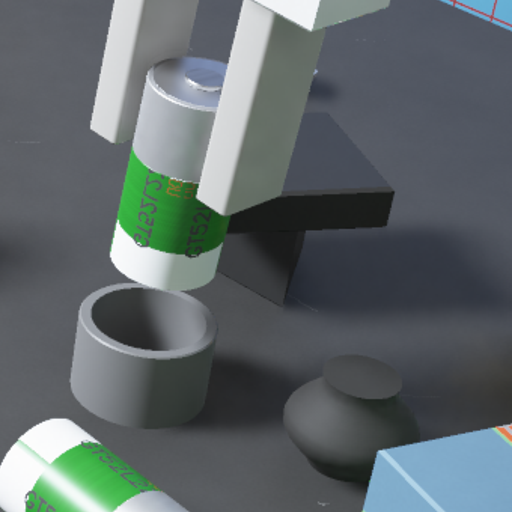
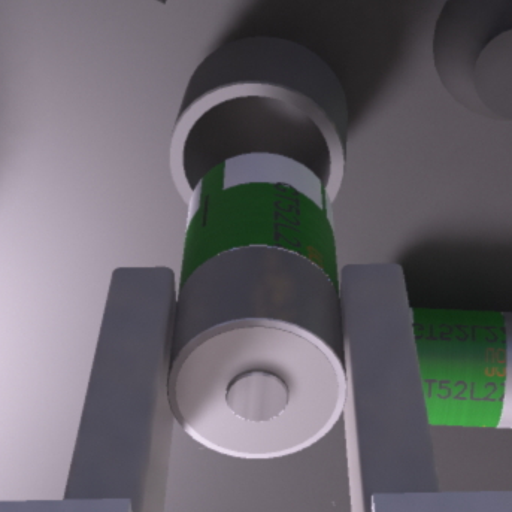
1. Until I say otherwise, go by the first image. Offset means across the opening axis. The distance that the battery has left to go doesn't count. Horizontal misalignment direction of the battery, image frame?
right
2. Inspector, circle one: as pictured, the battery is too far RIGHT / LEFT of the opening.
Right
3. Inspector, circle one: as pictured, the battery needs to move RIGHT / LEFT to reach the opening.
Left
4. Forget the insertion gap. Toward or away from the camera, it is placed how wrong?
Too much toward the camera
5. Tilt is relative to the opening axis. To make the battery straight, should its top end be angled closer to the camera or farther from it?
It should be angled farther from the camera.
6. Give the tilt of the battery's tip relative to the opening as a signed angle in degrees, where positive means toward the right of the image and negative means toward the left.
-3.4°
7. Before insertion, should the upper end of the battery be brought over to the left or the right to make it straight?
left
